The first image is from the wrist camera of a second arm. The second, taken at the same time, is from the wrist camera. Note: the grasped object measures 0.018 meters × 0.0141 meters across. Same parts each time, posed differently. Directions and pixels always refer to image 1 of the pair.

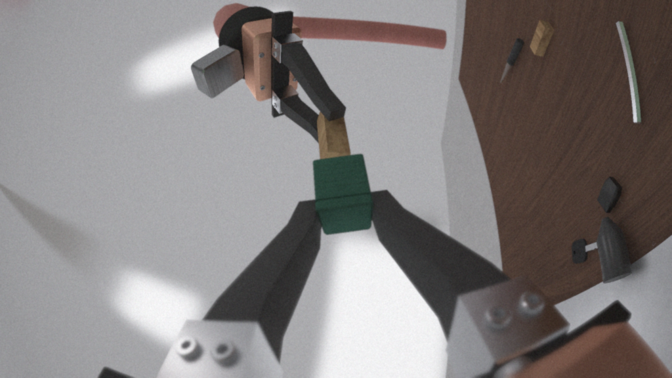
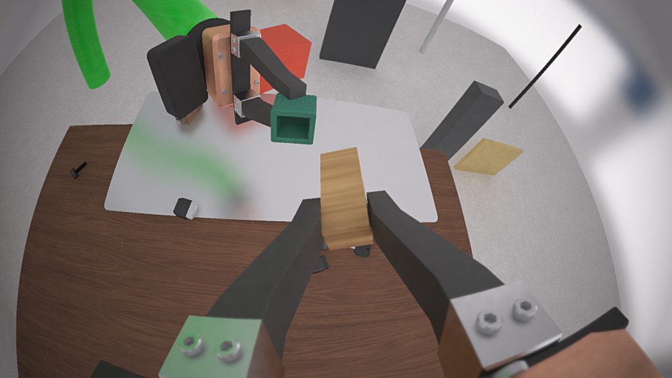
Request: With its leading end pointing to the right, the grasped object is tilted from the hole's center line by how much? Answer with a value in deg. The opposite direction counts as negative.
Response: 0

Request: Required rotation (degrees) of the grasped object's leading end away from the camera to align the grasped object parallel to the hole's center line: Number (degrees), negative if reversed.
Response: 0

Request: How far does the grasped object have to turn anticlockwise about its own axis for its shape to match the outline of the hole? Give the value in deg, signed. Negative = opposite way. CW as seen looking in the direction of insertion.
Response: -21
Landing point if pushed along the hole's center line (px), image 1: [340, 201]

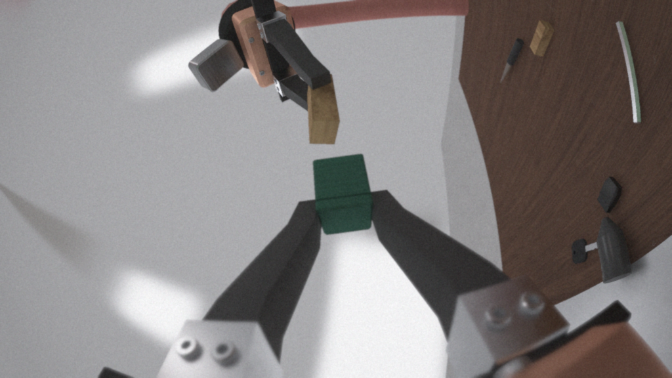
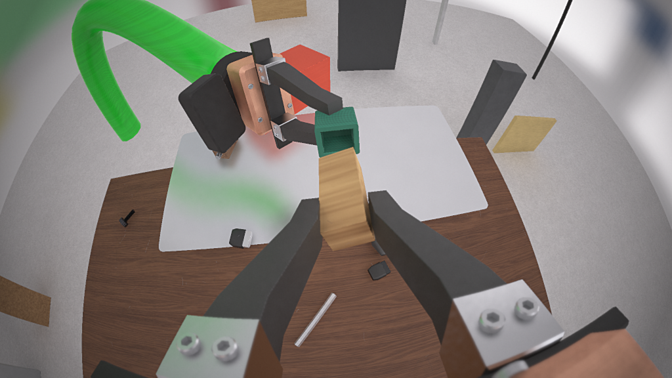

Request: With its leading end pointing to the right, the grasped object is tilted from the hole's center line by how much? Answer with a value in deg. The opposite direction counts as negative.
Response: 0

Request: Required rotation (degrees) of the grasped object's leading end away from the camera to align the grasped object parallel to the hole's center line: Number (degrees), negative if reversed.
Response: 0

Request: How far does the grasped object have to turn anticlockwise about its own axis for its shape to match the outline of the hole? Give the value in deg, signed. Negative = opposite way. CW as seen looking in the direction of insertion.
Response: -14
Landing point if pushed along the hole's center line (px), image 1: [328, 175]

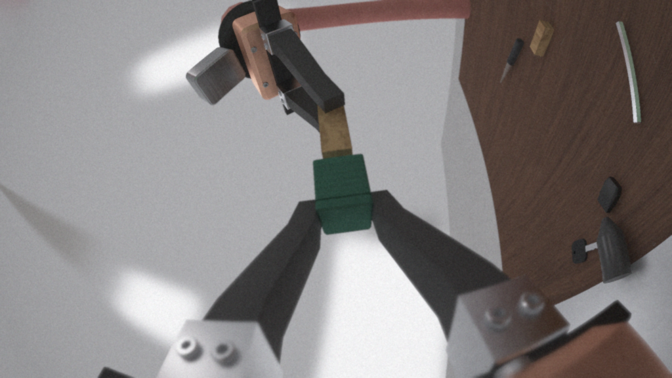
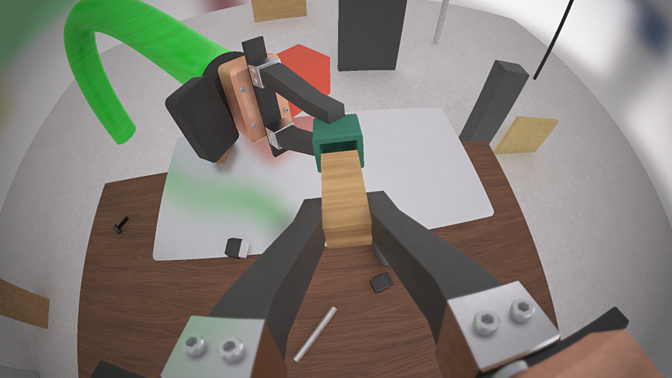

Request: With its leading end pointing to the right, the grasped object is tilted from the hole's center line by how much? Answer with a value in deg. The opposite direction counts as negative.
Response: 0

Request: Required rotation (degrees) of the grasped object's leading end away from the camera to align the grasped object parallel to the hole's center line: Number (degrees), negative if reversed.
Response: 0

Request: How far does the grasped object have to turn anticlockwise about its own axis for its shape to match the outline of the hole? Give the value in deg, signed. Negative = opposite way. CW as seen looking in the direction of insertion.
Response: 0
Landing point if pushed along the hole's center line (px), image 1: [340, 173]

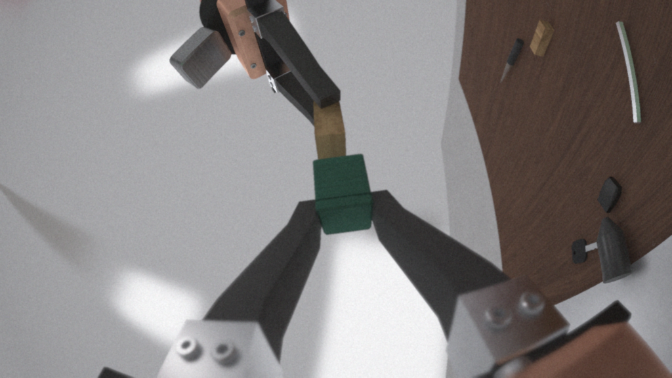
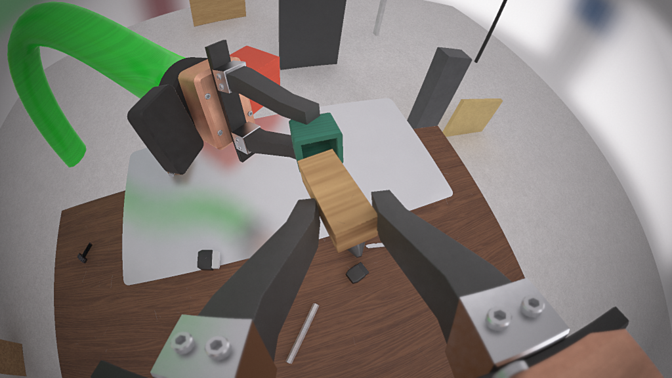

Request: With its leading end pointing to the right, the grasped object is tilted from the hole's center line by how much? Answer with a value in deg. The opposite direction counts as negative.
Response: 0

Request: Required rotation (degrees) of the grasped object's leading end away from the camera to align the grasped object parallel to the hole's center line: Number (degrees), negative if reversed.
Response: 7

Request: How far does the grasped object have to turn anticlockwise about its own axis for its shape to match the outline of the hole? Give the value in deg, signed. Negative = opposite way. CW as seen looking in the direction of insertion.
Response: -3
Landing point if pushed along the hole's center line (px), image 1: [333, 169]
